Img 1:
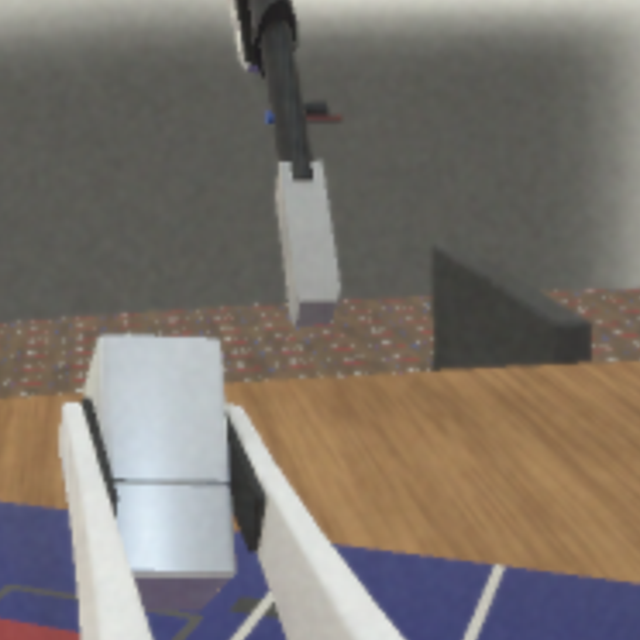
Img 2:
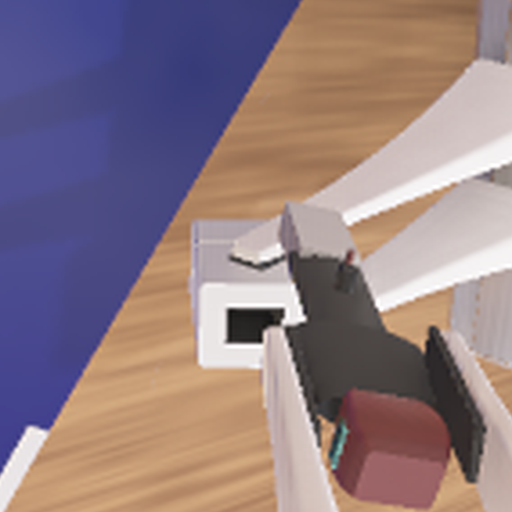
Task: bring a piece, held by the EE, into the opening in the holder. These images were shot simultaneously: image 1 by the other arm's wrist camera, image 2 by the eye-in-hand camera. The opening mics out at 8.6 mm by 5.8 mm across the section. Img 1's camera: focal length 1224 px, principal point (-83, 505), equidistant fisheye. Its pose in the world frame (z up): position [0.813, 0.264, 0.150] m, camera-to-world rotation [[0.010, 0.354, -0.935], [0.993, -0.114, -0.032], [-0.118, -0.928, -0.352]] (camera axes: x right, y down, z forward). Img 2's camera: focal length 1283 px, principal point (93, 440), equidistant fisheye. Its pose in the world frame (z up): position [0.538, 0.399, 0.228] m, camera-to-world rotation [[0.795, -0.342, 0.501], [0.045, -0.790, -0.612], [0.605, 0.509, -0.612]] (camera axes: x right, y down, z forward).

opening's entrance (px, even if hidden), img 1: (149, 367)
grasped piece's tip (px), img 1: (316, 313)
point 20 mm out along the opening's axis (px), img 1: (140, 229)
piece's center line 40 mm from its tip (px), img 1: (279, 59)
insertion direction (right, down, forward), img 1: [-0.02, 0.95, -0.30]
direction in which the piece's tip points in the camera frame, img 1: [-0.02, 0.95, -0.30]
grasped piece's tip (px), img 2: (307, 219)
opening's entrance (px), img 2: (254, 326)
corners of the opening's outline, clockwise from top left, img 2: (228, 309), (282, 310), (279, 342), (226, 341)
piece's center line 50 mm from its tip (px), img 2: (363, 374)
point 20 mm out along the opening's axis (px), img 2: (266, 385)
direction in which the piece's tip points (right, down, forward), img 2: [0.02, -0.51, 0.86]
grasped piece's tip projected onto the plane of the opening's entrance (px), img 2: (303, 207)
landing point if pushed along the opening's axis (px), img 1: (320, 350)

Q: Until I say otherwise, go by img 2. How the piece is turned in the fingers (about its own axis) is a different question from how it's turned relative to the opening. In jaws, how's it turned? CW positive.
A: +10°

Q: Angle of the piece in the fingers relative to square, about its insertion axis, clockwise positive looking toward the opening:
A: +10°

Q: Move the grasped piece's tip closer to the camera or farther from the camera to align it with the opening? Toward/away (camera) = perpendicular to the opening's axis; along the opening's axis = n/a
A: farther

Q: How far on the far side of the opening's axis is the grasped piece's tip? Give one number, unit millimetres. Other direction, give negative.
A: -17.5

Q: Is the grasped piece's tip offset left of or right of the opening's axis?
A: right

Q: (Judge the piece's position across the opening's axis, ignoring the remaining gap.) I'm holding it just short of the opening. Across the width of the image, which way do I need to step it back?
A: To the left.

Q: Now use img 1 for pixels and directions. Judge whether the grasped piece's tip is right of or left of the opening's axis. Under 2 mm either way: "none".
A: right
